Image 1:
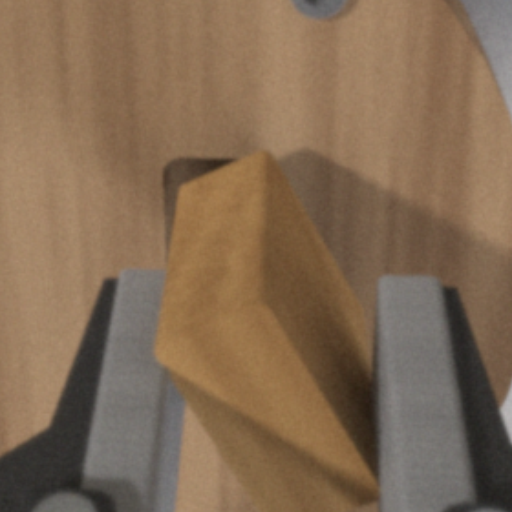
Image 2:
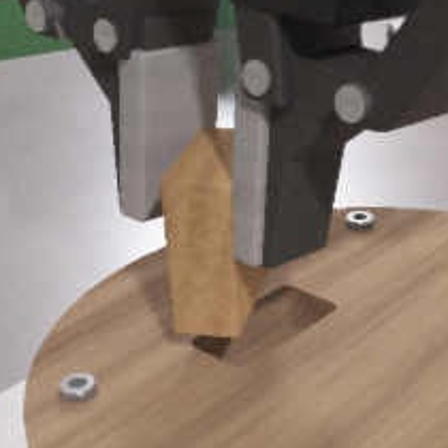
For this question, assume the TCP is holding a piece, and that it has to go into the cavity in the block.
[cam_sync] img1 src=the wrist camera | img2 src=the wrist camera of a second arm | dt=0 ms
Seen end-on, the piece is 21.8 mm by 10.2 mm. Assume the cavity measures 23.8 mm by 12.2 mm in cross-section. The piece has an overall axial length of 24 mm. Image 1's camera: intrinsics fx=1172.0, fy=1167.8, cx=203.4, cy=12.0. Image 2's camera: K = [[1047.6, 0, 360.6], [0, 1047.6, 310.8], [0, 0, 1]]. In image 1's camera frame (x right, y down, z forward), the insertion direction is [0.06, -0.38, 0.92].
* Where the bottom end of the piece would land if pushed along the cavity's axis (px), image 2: (225, 323)
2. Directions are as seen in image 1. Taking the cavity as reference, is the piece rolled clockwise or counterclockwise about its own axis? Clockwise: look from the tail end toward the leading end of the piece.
Counterclockwise
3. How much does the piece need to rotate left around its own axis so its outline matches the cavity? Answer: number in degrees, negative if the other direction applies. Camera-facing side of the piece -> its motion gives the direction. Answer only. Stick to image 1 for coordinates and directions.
-28
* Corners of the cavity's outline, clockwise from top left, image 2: (186, 343), (284, 283), (341, 306), (244, 370)
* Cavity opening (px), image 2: (266, 324)
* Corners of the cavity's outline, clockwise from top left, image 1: (162, 157), (282, 159), (280, 351), (168, 348)
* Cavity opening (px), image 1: (223, 257)
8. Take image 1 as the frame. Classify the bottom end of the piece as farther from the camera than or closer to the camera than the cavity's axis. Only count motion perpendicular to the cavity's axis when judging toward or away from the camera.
Closer
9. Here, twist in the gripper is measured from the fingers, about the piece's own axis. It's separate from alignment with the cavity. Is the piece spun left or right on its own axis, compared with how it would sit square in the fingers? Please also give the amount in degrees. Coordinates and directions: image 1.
Left, 28°
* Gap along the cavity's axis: 5 mm
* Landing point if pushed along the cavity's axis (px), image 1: (273, 226)
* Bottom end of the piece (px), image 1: (273, 253)
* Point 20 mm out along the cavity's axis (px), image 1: (212, 386)
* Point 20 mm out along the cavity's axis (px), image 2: (261, 211)
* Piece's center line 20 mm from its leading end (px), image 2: (216, 182)
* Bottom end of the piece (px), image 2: (223, 298)
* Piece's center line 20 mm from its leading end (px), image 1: (271, 389)
